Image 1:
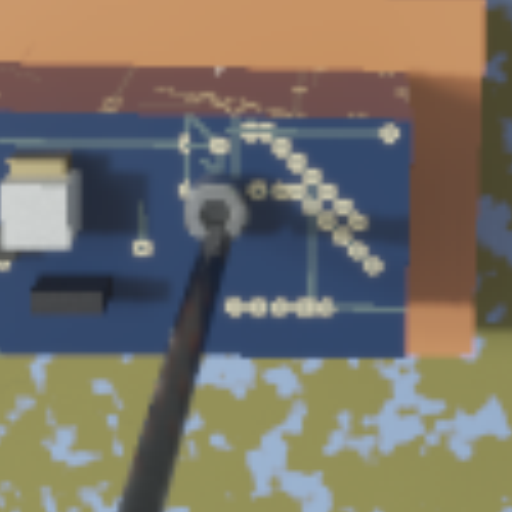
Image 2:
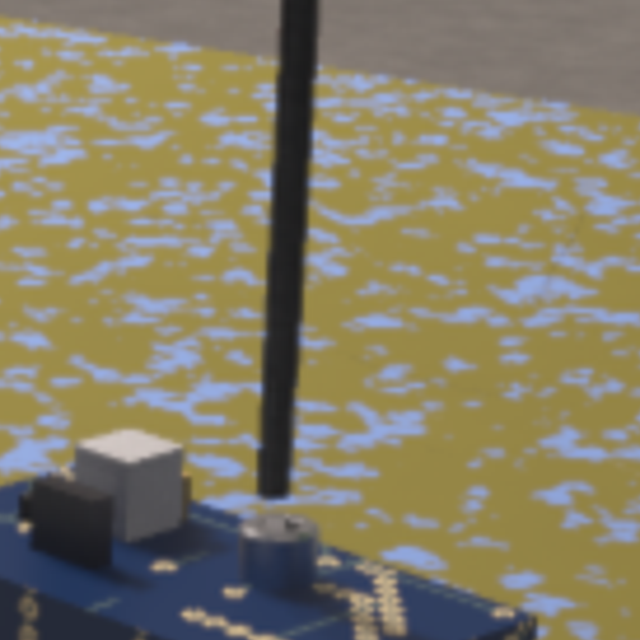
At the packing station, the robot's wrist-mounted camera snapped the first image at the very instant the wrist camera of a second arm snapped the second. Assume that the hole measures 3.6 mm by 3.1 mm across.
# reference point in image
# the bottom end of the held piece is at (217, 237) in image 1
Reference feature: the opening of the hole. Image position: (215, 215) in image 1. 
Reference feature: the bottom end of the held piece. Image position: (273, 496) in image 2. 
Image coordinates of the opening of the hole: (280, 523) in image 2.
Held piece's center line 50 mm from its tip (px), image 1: (160, 440)
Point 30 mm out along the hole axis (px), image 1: (185, 315)
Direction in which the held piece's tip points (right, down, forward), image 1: [-0.08, -0.25, 0.96]
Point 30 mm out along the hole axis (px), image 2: (300, 155)
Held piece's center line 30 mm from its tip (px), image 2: (293, 124)
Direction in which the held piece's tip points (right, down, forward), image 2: [-0.01, 0.89, 0.45]
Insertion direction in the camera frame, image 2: [-0.01, 0.89, 0.45]
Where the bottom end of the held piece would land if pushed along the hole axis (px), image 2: (271, 528)
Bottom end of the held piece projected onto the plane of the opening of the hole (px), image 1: (219, 229)
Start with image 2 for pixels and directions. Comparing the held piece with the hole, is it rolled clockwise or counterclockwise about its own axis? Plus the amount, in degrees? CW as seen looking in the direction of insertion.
Can't tell exactly from this view: somewhere between 8° clockwise and 32° counterclockwise. I'd look again from closer, or from another side.
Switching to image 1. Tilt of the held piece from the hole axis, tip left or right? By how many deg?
0°
